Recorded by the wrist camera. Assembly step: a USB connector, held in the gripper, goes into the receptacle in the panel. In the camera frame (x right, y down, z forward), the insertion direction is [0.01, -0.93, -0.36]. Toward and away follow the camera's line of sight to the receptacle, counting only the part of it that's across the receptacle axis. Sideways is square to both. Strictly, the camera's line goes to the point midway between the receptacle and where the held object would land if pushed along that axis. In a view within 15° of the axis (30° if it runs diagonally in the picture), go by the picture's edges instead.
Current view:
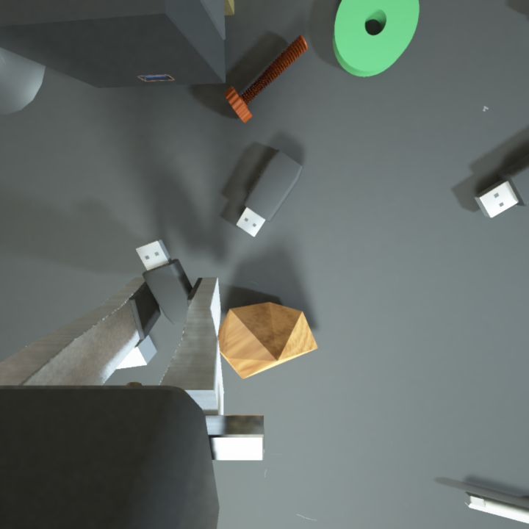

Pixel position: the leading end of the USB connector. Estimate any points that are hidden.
(148, 243)

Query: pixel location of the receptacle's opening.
(156, 78)

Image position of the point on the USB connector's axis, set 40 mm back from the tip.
(184, 312)

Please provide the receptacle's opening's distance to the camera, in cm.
13.2 cm

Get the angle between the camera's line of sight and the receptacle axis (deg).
74.4°

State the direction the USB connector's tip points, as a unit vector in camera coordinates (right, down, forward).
[-0.34, -0.89, -0.29]

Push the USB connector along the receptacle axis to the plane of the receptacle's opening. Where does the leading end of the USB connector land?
(119, 72)

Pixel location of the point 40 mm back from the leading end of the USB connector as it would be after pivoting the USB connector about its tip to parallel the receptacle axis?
(160, 314)

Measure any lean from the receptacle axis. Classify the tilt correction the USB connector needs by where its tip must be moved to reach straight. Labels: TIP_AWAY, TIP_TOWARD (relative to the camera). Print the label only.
TIP_TOWARD

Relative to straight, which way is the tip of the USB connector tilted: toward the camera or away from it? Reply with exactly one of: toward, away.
away

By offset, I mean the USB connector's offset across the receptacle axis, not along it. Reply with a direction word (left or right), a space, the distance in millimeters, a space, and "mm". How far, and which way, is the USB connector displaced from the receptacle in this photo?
left 13 mm

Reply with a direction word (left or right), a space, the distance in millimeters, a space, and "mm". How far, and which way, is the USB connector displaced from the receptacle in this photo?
left 13 mm

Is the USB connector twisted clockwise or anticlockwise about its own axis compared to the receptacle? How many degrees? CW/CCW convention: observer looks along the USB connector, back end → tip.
clockwise, 7.9°

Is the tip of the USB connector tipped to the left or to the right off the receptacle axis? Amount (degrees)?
left, 17.6°

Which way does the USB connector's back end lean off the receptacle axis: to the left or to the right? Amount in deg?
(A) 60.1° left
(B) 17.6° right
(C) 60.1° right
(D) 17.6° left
B
